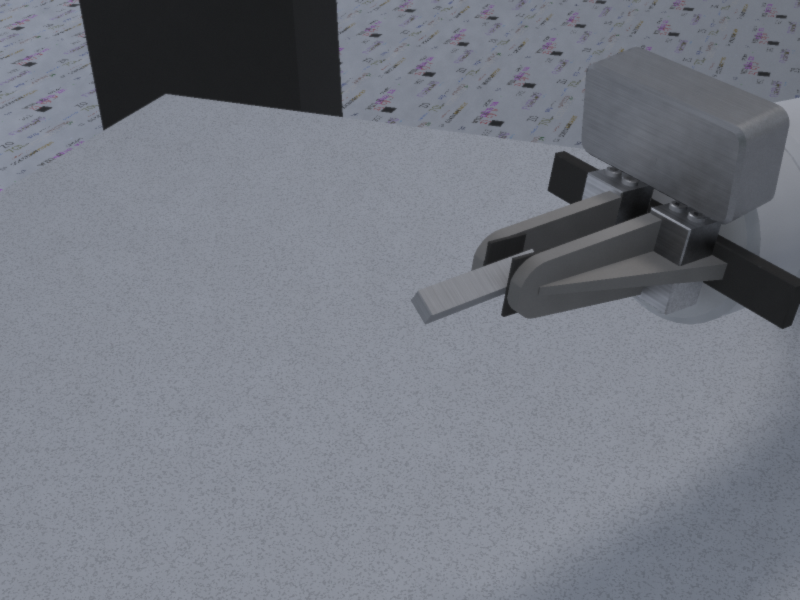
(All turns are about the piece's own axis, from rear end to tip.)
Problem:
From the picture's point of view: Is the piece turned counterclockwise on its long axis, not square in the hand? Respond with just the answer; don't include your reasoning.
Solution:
no
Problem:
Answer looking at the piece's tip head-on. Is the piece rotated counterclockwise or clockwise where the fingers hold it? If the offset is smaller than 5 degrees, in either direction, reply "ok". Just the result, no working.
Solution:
clockwise
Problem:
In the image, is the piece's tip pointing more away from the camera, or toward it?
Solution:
toward
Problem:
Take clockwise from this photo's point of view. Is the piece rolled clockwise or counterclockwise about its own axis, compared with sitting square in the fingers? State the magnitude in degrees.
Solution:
30 degrees clockwise
